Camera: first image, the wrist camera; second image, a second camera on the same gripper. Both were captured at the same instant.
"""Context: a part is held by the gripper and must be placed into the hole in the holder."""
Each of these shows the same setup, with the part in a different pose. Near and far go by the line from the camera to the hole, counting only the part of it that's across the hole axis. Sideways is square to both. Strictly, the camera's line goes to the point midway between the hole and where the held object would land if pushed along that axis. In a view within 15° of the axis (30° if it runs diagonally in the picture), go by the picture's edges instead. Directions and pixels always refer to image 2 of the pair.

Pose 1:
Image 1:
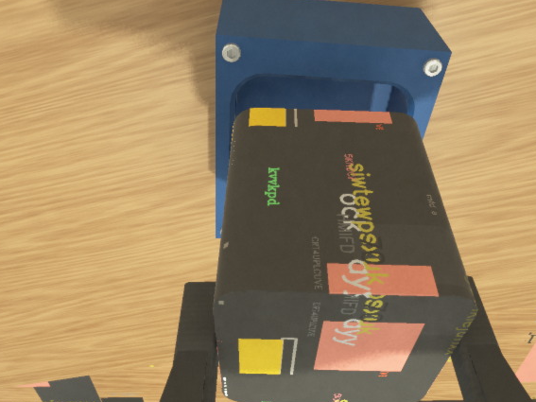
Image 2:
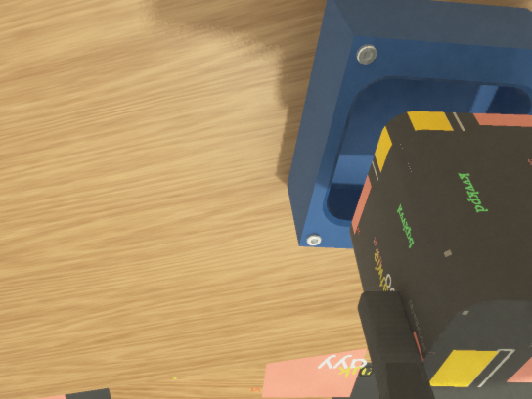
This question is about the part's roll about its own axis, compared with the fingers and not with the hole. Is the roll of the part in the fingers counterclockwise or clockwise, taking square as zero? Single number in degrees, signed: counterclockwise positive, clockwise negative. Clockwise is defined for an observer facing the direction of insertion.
-3
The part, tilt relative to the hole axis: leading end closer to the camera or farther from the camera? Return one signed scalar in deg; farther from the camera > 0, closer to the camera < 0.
-3
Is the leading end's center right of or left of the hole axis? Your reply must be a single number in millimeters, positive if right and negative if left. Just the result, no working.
4.1
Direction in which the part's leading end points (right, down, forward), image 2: [0.01, -0.73, 0.69]

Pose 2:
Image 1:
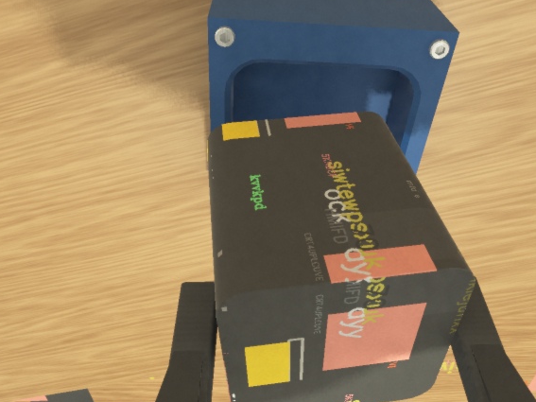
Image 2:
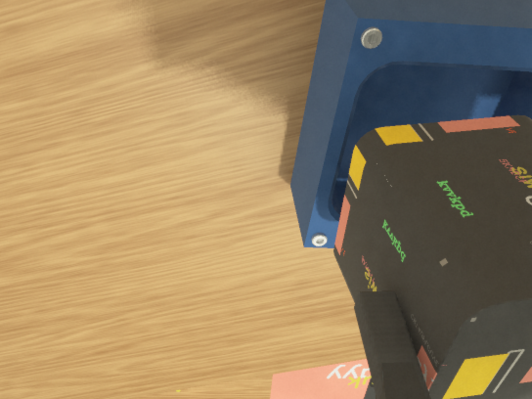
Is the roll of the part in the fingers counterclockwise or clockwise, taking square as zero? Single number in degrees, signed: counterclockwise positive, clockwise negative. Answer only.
0
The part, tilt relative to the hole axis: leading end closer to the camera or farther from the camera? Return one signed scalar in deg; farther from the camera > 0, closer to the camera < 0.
-6
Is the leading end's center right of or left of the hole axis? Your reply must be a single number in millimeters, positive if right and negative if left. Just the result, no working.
-9.1
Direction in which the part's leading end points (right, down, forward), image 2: [-0.13, -0.67, 0.73]

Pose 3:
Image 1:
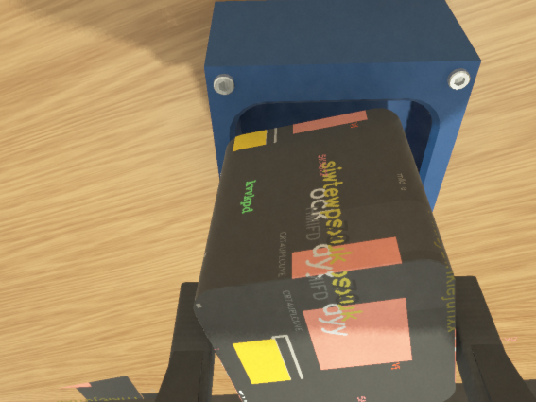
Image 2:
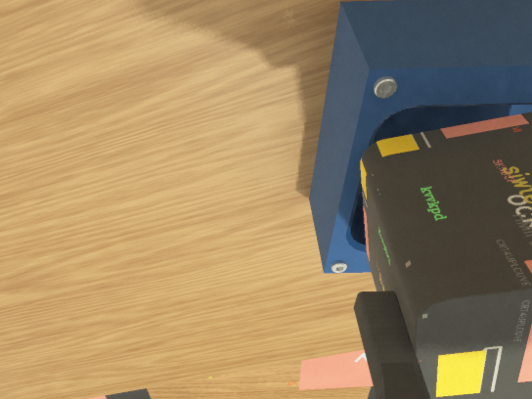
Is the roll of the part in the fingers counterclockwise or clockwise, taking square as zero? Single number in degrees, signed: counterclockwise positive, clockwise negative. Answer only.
13
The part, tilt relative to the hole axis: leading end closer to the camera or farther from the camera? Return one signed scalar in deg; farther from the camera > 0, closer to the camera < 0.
7
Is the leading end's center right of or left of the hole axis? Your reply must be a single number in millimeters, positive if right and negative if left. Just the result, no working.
-3.2
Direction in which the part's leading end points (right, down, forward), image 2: [0.03, -0.64, 0.77]
